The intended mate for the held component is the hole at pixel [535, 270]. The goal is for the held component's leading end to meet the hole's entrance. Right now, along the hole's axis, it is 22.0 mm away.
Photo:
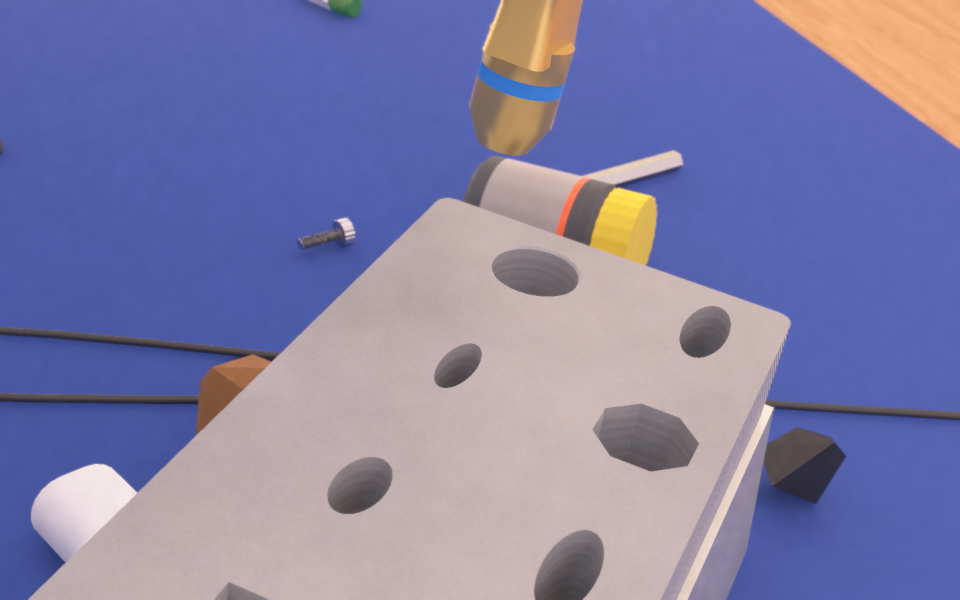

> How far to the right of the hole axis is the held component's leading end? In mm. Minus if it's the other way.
-13.2
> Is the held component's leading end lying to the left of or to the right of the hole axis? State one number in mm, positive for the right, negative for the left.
-13.2
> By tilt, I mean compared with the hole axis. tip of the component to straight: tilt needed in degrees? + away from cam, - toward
+6°
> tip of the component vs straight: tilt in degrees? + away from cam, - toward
-6°
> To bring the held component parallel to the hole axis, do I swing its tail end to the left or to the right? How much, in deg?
5° left
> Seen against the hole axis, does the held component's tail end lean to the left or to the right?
Right
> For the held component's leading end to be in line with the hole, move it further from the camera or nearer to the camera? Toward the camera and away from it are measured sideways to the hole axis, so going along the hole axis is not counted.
Nearer
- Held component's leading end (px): [502, 143]
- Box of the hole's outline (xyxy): [492, 246, 579, 295]
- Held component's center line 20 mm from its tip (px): [525, 64]
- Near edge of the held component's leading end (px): [500, 153]
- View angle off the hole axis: 59°
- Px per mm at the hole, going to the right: 4.3
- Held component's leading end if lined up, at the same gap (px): [552, 188]
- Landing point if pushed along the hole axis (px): [488, 223]
